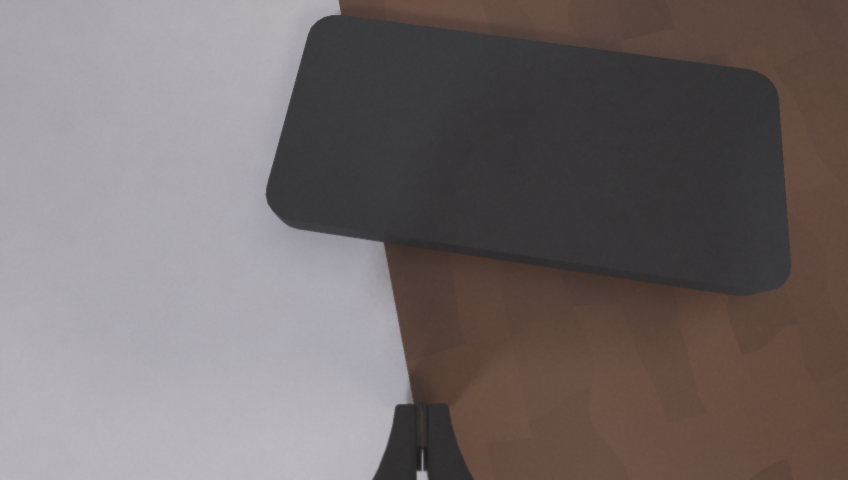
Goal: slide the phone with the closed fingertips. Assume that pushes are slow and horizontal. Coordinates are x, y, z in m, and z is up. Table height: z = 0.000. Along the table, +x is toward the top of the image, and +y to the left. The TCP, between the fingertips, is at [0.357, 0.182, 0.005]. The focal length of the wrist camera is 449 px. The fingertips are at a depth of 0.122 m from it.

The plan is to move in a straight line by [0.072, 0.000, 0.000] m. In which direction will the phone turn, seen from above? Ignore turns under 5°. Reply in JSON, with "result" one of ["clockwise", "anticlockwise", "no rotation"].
{"result": "clockwise"}
